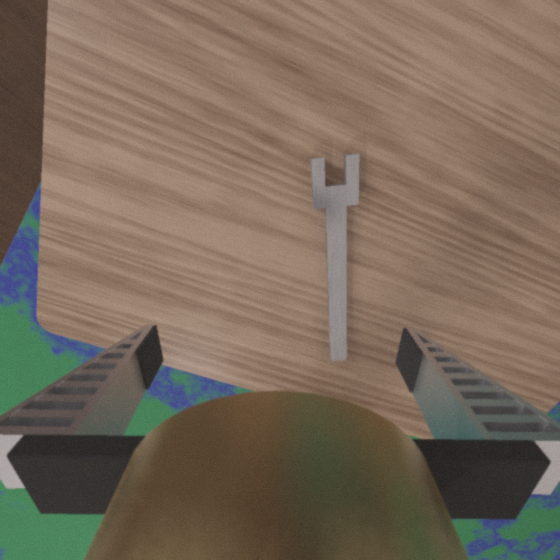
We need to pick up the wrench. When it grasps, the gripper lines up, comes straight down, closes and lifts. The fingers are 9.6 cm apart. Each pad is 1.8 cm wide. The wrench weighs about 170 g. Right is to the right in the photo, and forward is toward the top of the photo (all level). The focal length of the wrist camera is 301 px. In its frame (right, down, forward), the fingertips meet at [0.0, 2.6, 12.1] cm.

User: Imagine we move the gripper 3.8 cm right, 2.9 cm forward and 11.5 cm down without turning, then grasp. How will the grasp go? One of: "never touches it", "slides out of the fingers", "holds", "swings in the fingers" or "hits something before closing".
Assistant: holds
